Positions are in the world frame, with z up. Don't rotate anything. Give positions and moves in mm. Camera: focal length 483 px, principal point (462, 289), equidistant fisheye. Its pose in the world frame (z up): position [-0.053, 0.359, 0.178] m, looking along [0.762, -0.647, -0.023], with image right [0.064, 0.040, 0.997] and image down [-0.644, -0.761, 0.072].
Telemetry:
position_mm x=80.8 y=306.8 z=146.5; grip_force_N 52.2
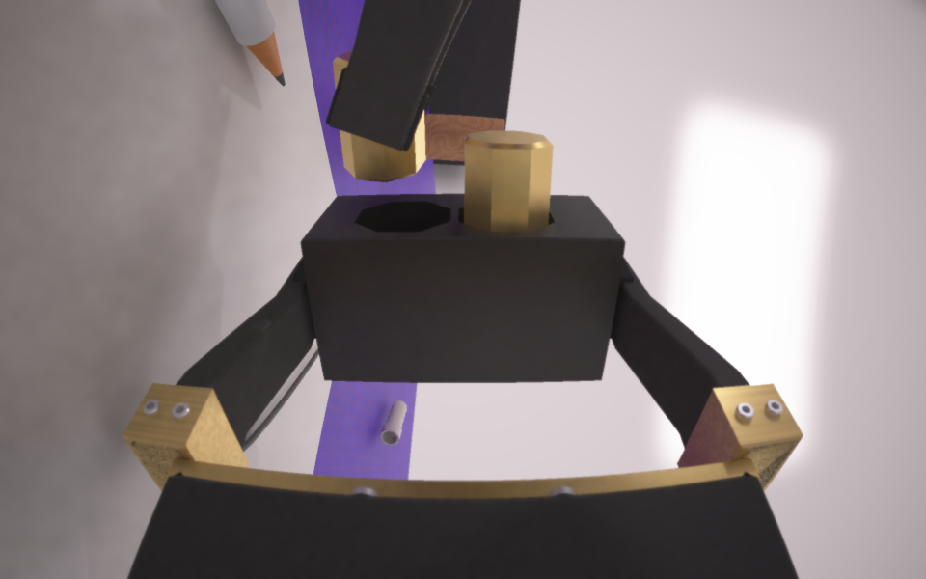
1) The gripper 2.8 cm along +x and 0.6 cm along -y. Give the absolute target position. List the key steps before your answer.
Now at x=80.8 y=306.8 z=146.5
Move by x=28.0 y=-6.0 z=0.0
x: 80.8 + 28.0 = 108.8
y: 306.8 - 6.0 = 300.8
z: 146.5 + 0.0 = 146.5
Answer: x=108.8 y=300.8 z=146.5
